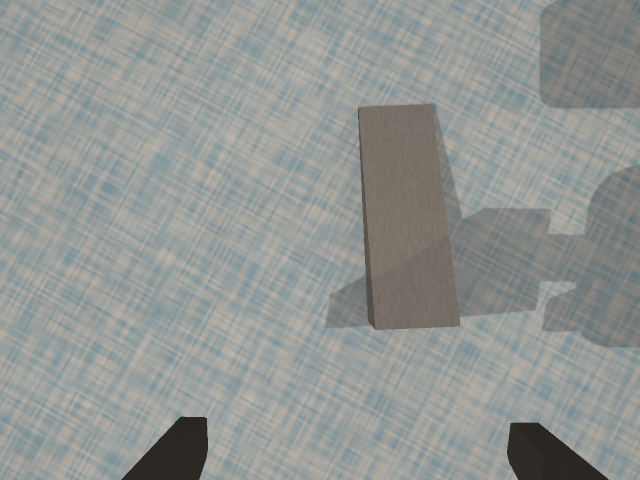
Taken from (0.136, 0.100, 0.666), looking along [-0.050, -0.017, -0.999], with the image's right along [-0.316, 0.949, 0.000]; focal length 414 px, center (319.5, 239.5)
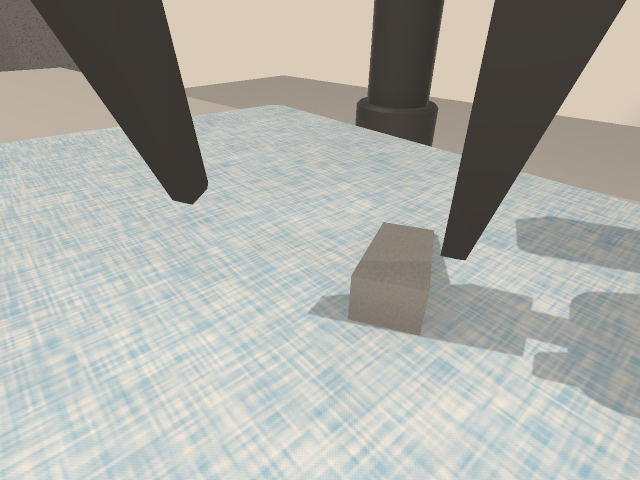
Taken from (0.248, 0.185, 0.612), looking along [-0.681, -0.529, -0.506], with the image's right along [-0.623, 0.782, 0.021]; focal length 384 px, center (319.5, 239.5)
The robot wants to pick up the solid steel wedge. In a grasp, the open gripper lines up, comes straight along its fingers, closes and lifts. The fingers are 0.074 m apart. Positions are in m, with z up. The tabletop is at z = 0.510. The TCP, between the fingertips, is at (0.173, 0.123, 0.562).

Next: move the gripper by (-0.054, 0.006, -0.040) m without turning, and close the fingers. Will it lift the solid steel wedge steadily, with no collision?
Yes

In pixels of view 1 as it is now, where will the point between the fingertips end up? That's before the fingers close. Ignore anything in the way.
(411, 242)

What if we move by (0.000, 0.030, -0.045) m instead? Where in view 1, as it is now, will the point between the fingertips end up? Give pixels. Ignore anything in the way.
(425, 409)

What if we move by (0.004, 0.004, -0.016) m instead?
(362, 429)
